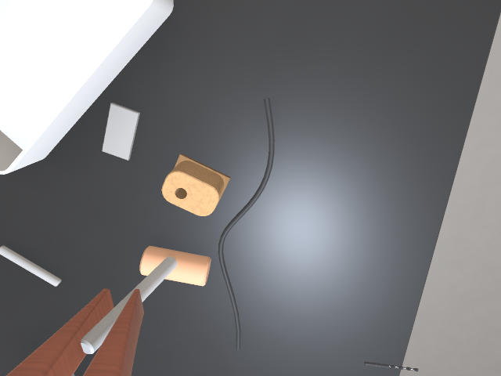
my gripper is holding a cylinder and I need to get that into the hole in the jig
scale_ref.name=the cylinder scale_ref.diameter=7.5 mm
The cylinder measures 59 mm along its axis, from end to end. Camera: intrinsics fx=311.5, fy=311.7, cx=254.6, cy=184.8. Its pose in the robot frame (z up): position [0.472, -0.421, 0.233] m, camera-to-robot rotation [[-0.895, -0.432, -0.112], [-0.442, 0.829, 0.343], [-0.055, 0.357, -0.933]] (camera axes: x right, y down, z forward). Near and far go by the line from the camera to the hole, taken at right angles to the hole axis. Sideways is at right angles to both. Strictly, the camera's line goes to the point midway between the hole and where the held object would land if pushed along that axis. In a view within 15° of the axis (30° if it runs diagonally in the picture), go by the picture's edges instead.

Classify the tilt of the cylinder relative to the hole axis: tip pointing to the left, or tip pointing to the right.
right
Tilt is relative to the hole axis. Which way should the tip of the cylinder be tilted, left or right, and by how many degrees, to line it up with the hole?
Left, 13 degrees
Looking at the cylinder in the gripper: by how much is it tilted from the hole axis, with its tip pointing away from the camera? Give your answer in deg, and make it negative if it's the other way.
-12
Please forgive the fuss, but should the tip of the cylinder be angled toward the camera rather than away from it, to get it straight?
No
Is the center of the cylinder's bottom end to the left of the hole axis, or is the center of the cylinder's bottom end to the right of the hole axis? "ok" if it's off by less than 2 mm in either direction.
right
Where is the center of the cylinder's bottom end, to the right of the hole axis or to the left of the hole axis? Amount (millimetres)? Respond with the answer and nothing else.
right, 17 mm
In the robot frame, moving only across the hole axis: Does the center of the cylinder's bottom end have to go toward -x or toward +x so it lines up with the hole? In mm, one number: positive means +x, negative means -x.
16
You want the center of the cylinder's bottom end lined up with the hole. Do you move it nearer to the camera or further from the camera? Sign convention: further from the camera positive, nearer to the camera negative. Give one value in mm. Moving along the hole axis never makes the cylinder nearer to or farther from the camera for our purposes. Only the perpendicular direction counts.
-8
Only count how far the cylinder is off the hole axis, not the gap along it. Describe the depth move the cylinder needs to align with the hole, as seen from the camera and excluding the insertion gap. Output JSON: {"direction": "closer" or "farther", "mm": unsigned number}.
{"direction": "closer", "mm": 8}
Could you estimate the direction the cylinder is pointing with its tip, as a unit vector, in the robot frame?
[-0.25, -0.17, -0.95]
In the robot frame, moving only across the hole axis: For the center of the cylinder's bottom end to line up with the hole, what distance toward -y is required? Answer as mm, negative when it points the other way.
10
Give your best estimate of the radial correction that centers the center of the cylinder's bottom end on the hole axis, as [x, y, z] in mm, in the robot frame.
[16.5, -10.0, 0.0]
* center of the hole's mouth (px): (180, 193)
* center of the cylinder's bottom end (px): (172, 261)
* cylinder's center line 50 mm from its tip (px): (103, 330)
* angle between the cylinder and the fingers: 18°
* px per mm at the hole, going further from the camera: 1.2
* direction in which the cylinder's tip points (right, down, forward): [0.35, -0.37, 0.86]
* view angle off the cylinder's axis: 51°
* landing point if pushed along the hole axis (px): (196, 214)
